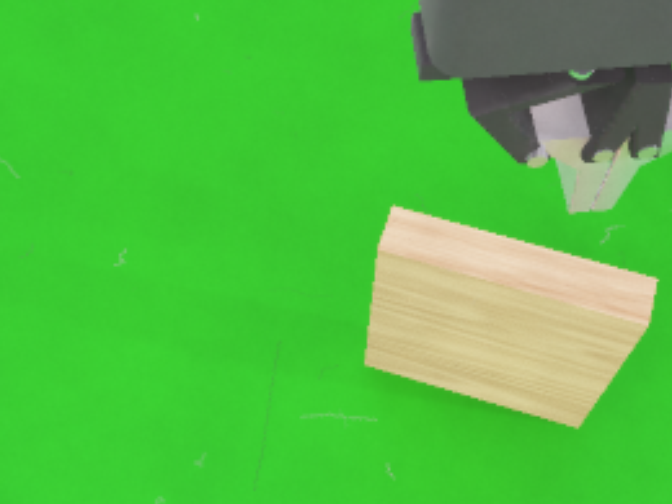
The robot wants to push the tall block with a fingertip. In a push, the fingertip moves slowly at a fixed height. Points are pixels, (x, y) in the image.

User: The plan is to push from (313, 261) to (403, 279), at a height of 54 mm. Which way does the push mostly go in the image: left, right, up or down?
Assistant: right

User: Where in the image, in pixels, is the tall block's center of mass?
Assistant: (493, 326)

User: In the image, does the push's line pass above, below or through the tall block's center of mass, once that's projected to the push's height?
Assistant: Through it

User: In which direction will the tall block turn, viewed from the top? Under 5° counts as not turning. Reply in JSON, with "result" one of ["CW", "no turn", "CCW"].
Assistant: {"result": "no turn"}
